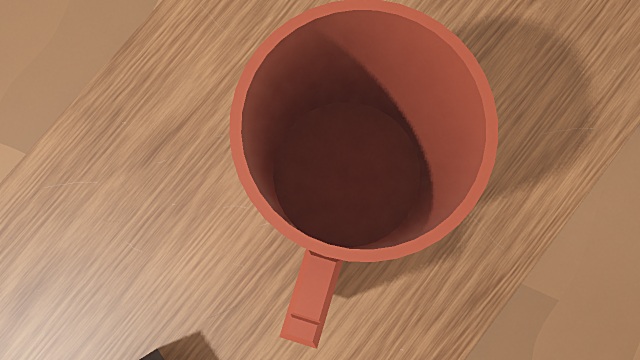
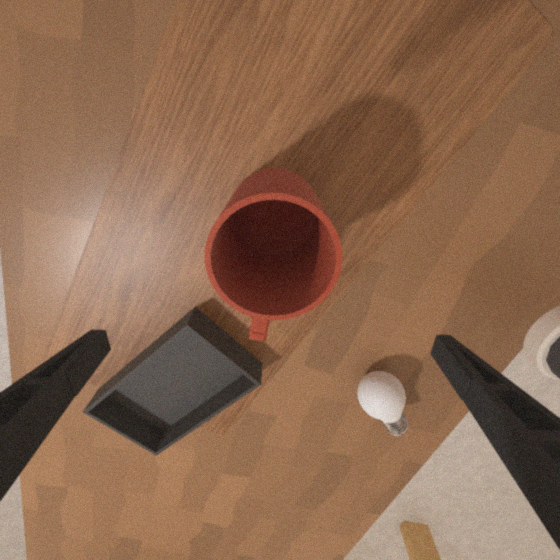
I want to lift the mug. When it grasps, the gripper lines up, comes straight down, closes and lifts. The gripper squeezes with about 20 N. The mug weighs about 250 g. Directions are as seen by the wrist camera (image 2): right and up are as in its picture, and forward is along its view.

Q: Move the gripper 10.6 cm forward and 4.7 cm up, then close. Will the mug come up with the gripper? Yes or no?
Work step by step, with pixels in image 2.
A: Open fingertips: [198, 237] and [354, 240]
Their height above the table: 7.1 cm
Way in: clear.
The fingers overlap it by 3.3 cm from their tips.
Width at the pads: 7.8 cm
Once gripped, the pads press on it head-on.
Weight: about 250 g
Center of mass: [272, 239], 0.9 cm horizontally from the middle of where it's gripped
The pads can hold that.
Answer: Yes

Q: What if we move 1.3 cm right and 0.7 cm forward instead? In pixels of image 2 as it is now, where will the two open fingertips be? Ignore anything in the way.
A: [158, 335] and [461, 340]

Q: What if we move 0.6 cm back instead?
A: [98, 343] and [442, 348]

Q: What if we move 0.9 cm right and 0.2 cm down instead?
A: [137, 347] and [461, 351]
